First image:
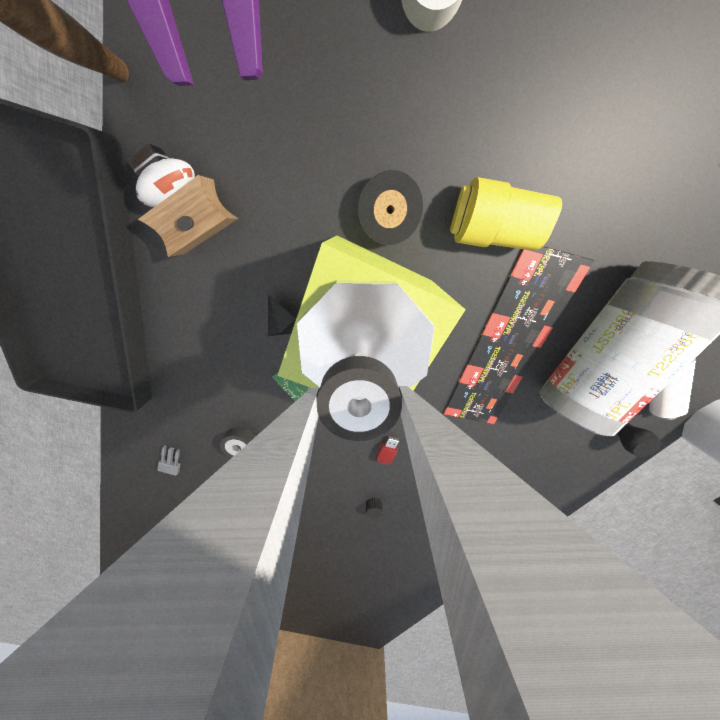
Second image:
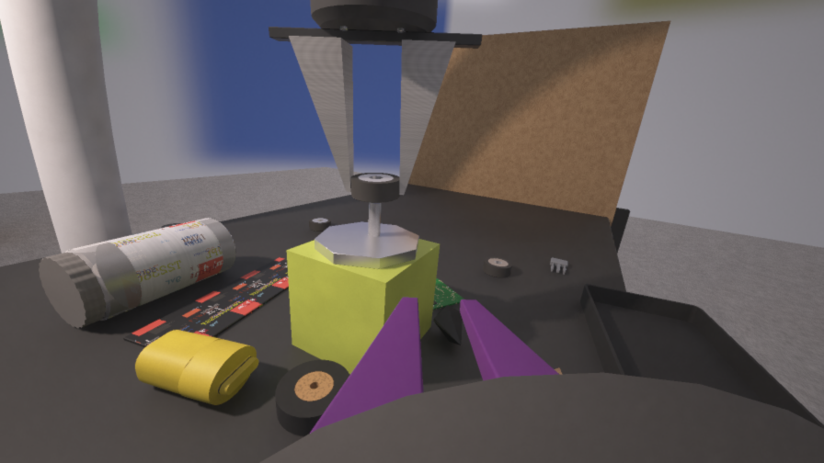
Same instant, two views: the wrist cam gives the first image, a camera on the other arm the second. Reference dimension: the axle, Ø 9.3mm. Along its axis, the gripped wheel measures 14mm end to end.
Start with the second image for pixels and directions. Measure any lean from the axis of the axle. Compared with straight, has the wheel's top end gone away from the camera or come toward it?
Toward

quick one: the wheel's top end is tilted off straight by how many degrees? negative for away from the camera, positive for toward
+4°

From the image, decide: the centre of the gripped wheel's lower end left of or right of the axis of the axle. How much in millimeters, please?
Right, 0.4 mm

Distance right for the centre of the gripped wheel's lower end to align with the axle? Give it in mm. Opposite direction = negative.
-0.4
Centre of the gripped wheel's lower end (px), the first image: [359, 390]
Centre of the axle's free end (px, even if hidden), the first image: [360, 385]
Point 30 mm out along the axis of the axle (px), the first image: [359, 428]
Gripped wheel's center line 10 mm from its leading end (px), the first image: [359, 402]
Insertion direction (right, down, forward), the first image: [0.01, -0.47, 0.88]
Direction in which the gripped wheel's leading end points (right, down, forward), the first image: [-0.01, -0.40, 0.92]
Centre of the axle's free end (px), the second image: [375, 202]
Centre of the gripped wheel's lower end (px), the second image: [376, 196]
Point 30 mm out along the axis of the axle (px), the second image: [376, 161]
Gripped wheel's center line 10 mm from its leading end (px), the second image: [375, 183]
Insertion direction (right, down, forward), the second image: [-0.07, 0.95, 0.31]
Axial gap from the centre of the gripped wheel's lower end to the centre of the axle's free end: 4.6 mm
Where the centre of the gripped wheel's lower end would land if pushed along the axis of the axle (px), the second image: [375, 202]
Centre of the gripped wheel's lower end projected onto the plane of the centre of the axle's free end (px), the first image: [359, 385]

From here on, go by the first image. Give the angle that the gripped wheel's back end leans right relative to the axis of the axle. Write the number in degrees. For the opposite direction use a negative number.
1
